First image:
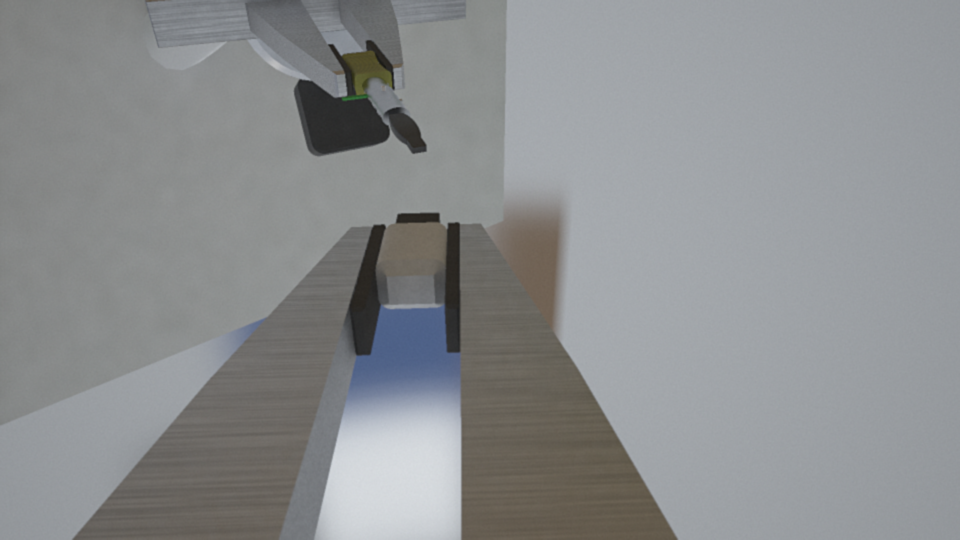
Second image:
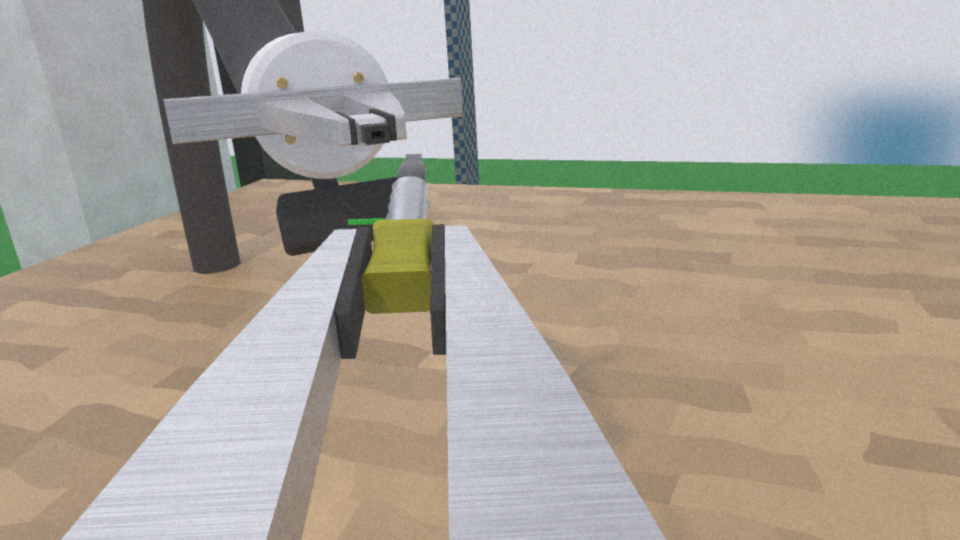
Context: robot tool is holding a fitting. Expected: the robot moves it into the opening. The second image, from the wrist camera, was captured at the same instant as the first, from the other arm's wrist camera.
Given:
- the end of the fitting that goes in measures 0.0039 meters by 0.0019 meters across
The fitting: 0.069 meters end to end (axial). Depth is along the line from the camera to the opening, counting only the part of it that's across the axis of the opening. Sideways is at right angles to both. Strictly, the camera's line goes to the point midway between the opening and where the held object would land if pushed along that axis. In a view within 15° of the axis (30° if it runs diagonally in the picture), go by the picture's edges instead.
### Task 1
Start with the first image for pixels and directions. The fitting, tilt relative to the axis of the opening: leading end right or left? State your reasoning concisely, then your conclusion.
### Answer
Leading end at (420,149)
50 mm back along its center line: (372,82)
If it were straight, that would be at (428,101)
The difference has a component of 57.2 px left
At about 3.19 px/mm, that's 57.2 / 3.19 = 17.9 mm
Its rear end leans asin(17.9 / 50) = 21° that way, so its leading end points right
Answer: Right
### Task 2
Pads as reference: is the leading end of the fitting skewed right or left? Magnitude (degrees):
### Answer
0°
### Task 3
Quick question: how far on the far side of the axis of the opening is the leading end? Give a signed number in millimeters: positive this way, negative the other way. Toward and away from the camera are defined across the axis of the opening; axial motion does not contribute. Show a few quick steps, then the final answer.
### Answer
The first image: leading end at (420,149), opening at (419,226)
The second image: leading end at (413,156), opening at (377,134)
Let g be the gap along the axis, d the offset away from the first image's camera, and s the offset to the right in the first image
s ≈ -2.3 mm
In the first image it looks 19.2 mm out along the axis: 0.42 g - 0.91 d - 0.02 s = 19.2
In the second image it looks 1.2 mm across the axis (down is positive): -0.75 d - 0.67 s = 1.2
Solving: g = 46.6 mm, d = 0.5 mm
Answer: 0.5
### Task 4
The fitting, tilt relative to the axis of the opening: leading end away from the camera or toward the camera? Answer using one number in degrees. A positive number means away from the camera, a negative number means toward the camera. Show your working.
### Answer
Leading end at (420,149)
50 mm back along its center line: (372,82)
If it were straight, that would be at (428,101)
The difference has a component of 11.6 px toward the camera
At about 3.16 px/mm, that's 11.6 / 3.16 = 3.7 mm
Its rear end leans asin(3.7 / 50) = 4° that way, so its leading end points away from the camera
Answer: 4
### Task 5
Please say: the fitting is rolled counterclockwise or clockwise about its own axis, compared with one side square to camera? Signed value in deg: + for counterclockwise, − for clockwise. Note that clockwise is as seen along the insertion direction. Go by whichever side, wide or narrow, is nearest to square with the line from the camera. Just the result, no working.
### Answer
29
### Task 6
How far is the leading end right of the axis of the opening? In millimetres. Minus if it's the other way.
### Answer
-2.3
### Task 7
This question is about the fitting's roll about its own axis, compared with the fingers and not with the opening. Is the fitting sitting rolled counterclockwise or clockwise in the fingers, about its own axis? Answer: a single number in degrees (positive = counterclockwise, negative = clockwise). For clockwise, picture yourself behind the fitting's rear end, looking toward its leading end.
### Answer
0
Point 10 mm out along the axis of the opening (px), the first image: (422,205)
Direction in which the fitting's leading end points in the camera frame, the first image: [0.37, 0.56, -0.74]
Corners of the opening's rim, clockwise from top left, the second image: (370,131), (384,130), (385,137), (371,139)
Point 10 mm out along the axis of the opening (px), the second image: (385,138)
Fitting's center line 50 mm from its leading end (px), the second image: (403,241)
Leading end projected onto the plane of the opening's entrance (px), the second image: (370,135)
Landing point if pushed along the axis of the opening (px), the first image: (406,226)
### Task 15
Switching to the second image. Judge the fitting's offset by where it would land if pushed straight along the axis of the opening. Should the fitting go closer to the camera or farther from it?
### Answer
Farther
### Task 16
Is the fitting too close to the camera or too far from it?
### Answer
Too close
